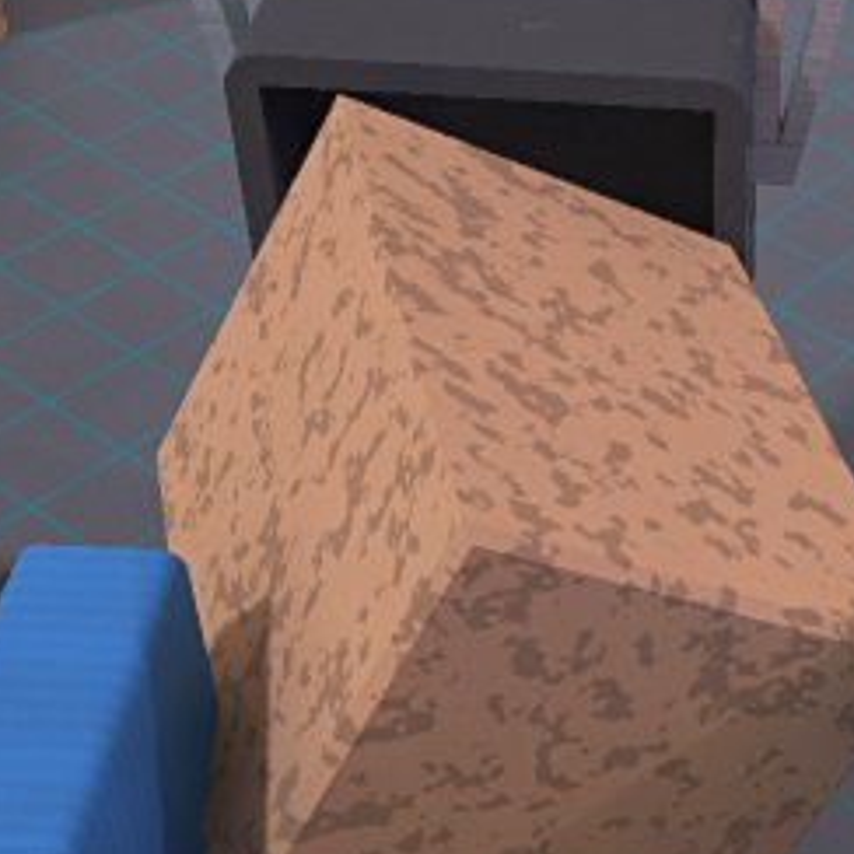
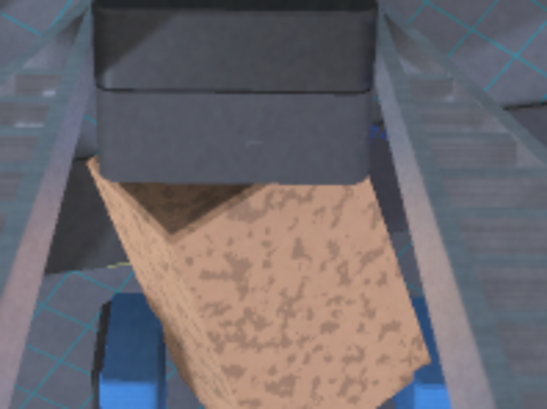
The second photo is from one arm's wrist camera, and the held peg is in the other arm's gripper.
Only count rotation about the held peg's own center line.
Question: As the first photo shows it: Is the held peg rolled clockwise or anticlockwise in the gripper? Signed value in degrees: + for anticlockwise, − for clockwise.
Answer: -30

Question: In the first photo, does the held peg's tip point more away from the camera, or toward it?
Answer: away
